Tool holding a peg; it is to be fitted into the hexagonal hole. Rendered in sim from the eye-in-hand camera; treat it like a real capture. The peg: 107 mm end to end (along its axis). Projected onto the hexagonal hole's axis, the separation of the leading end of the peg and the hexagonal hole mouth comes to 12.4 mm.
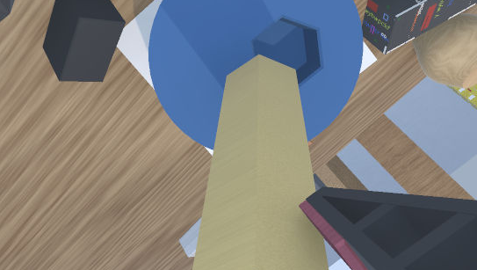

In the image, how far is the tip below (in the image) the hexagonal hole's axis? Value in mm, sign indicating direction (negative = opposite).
13
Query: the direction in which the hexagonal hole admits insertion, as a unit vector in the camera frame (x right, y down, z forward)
[0.03, -0.23, 0.97]
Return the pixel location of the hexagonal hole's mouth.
(287, 54)
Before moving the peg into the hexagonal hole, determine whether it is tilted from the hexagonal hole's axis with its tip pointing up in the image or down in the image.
Up
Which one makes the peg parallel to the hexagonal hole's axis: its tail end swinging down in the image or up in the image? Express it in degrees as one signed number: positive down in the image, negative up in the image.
-16
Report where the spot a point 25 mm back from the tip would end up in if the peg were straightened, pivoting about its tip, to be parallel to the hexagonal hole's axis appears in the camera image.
(275, 102)
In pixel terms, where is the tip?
(261, 90)
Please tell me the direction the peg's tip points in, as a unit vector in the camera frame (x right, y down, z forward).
[0.18, -0.48, 0.86]
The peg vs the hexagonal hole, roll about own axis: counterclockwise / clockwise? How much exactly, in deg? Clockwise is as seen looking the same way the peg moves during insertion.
2° clockwise
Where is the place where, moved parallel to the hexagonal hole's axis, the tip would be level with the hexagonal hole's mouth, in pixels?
(256, 85)
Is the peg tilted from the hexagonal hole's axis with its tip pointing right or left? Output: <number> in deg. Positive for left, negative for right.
-9
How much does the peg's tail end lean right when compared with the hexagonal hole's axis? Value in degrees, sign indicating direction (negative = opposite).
-9
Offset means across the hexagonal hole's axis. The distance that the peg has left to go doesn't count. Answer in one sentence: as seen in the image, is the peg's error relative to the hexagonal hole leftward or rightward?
Its error is leftward.
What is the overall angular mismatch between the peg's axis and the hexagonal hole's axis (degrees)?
18
